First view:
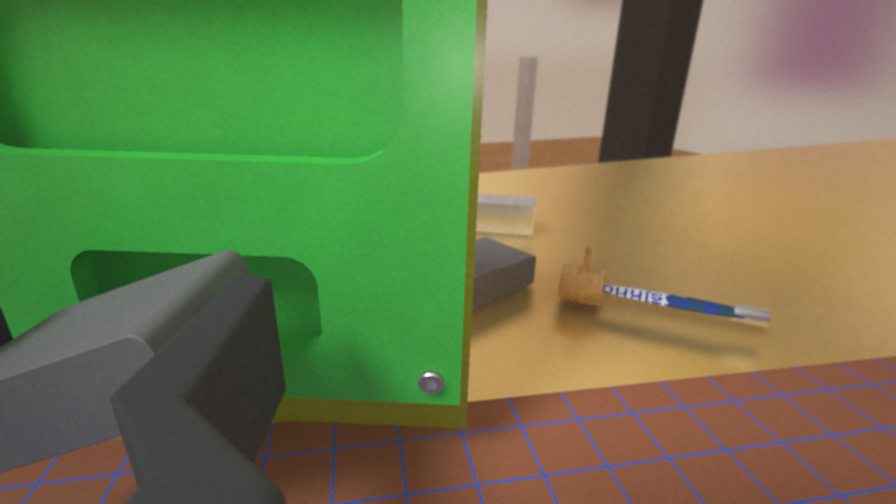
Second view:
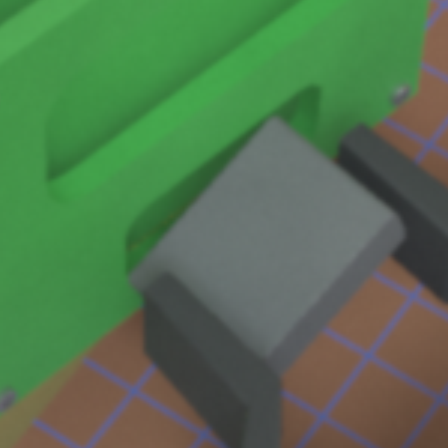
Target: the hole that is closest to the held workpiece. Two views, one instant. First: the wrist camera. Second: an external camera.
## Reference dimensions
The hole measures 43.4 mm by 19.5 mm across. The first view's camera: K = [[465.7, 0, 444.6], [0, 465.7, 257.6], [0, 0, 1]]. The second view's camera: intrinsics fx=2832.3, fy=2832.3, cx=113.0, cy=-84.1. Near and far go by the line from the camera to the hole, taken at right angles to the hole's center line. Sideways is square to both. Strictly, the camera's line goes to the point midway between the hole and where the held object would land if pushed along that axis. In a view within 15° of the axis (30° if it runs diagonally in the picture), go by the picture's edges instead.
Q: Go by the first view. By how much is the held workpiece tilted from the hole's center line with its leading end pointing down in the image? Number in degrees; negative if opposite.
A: -1
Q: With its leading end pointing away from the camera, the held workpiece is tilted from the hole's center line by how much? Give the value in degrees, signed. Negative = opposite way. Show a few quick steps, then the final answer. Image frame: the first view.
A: If it were straight, the held workpiece would be seen about 43° from end-on
It's seen about 42° from end-on
Its rear end leans 43 - 42 = 1° towards the camera, so its leading end points away from the camera
So: 1
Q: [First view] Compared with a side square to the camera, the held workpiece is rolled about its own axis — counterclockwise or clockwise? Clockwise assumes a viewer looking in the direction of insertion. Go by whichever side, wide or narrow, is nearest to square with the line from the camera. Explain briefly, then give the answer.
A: Across its leading end, its midline runs from [142, 279] to [181, 337]
Square to the camera, that would run from [133, 284] to [189, 333]
So it's rolled about 19° clockwise
So: Clockwise
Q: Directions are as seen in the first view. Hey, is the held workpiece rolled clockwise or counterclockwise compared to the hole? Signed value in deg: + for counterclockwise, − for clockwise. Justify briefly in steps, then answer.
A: Across its leading end, its midline runs from [142, 279] to [181, 337]
Matched to the hole, that would run from [154, 277] to [169, 339]
So it's rolled about 21° counterclockwise
So: 21
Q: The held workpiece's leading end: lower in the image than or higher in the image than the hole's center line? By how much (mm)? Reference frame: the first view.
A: 3.2 mm higher
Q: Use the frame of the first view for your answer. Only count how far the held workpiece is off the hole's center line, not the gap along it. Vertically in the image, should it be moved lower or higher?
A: Lower
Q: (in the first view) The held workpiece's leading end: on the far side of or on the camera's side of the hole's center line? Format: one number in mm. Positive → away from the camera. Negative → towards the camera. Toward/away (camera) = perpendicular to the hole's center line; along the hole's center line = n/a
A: 4.1
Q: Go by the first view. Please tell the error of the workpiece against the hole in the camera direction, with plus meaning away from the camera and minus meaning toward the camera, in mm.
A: +4.1 mm
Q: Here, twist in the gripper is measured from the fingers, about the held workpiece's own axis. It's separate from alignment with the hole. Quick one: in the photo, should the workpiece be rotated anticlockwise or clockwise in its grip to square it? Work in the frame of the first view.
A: It should be rotated clockwise in its grip.
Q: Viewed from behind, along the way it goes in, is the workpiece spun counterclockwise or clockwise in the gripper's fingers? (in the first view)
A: counterclockwise
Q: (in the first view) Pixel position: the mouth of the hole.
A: [198, 304]
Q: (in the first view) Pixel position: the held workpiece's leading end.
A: [162, 309]
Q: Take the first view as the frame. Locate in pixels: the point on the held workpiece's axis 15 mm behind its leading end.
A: [103, 360]
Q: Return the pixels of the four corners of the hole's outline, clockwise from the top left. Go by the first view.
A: [62, 248], [315, 258], [324, 355], [93, 345]
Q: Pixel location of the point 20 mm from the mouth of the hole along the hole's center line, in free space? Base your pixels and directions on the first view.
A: [120, 373]
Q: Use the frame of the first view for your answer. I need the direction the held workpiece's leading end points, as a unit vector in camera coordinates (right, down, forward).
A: [0.00, -0.39, 0.92]
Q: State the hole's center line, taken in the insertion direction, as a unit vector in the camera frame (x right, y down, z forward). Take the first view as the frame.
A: [0.04, -0.39, 0.92]
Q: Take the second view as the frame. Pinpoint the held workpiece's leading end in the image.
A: [209, 206]
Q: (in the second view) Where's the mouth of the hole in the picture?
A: [224, 180]
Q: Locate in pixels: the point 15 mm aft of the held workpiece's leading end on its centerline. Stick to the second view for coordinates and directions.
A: [275, 263]
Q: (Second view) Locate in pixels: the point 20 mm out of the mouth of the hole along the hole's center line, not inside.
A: [309, 258]
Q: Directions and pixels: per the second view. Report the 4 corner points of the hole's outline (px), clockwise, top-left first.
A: [124, 222], [322, 73], [316, 140], [125, 287]
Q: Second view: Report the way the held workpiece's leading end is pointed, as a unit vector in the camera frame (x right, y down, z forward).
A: [-0.69, -0.56, 0.46]
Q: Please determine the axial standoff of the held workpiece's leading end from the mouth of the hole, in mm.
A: 2.1
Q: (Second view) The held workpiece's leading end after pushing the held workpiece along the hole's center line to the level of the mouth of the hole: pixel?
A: [200, 198]
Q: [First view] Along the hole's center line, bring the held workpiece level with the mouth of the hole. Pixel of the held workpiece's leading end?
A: [169, 303]
